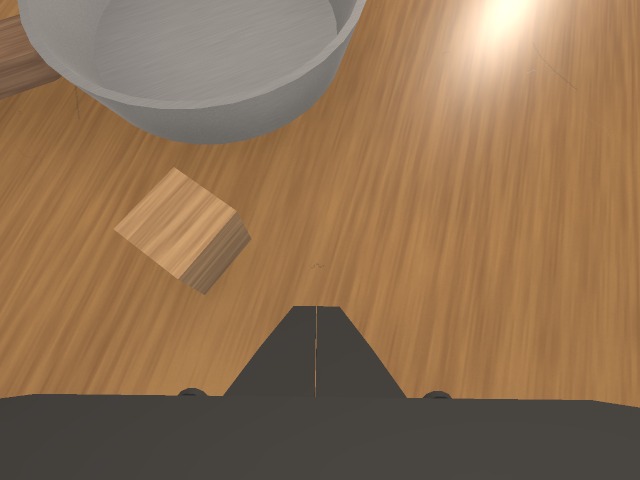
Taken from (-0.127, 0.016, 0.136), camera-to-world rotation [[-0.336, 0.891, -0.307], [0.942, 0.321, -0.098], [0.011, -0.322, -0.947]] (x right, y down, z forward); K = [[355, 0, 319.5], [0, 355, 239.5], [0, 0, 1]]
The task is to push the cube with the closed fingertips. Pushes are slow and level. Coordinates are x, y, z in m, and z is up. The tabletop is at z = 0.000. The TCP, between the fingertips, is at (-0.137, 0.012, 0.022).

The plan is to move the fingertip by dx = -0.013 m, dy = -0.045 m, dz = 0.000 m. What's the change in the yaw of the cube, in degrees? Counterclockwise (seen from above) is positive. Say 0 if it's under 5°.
0

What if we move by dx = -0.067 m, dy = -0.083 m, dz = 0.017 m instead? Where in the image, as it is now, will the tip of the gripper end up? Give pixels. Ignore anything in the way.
(157, 53)

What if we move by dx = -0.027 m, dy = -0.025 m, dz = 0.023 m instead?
(266, 194)

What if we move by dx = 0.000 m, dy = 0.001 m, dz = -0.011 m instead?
(317, 329)

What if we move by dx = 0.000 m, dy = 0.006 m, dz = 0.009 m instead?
(337, 329)
